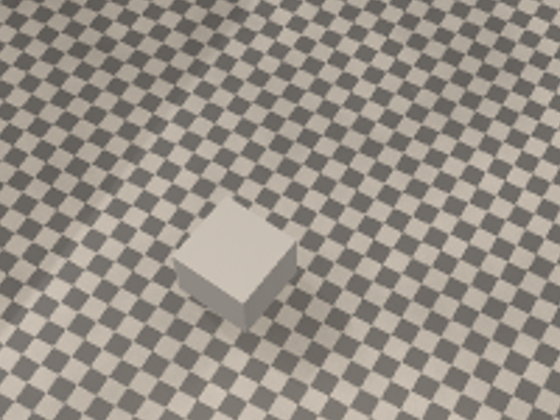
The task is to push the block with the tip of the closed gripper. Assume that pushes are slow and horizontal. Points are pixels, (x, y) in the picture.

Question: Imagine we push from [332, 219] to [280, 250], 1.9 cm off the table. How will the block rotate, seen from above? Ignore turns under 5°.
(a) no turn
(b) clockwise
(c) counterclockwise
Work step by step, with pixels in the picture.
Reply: In the picture, it goes mostly left.
The center of mass is at [236, 264]. Projected to the push's height, it's at [235, 255].
The push's line passes below the center of mass.
Pushing left, below the center of mass, turns it clockwise.
Answer: b
